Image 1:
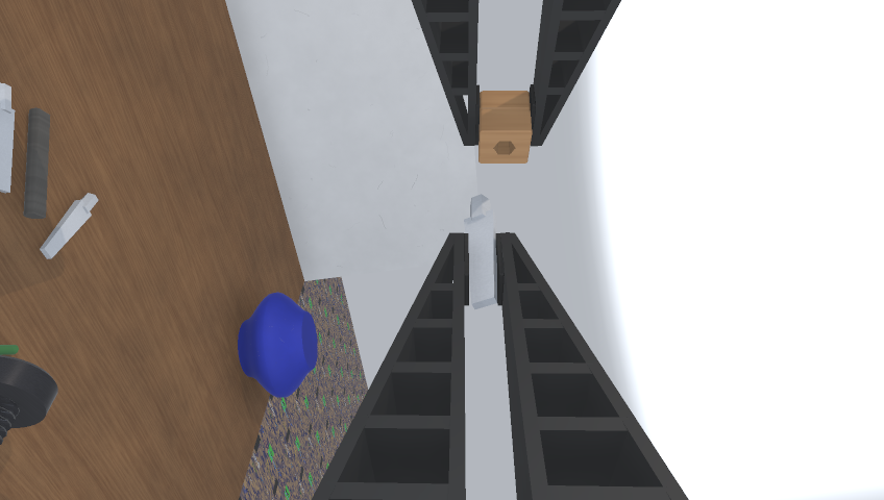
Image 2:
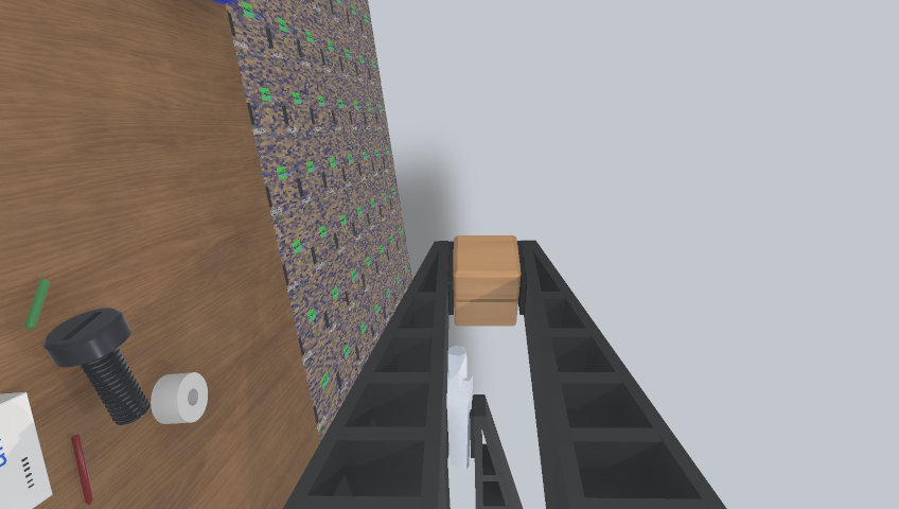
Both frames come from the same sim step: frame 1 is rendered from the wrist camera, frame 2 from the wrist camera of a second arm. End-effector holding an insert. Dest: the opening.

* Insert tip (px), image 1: (479, 202)
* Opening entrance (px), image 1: (504, 148)
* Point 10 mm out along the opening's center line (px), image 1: (505, 167)
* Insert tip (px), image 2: (456, 350)
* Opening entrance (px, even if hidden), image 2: (484, 305)
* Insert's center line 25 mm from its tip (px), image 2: (458, 405)
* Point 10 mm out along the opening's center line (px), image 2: (484, 324)
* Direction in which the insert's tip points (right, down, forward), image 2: [-0.03, -0.93, -0.36]
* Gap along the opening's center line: 26.3 mm
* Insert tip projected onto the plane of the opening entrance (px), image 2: (455, 303)
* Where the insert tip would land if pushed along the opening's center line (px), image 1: (479, 150)

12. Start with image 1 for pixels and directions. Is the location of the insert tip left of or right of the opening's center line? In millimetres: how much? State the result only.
9.9 mm left

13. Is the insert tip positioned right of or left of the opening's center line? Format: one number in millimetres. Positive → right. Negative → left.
-9.9

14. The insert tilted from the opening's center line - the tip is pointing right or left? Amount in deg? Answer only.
2° left

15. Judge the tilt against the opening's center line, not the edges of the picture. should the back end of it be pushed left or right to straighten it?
left

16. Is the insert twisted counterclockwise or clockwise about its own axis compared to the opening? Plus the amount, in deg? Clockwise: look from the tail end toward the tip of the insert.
23° counterclockwise

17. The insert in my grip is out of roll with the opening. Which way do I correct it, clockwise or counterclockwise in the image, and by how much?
Clockwise, by 23°.

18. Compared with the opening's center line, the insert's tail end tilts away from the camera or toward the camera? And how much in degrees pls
21° toward

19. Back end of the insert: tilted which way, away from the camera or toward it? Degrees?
Toward the camera, 21°
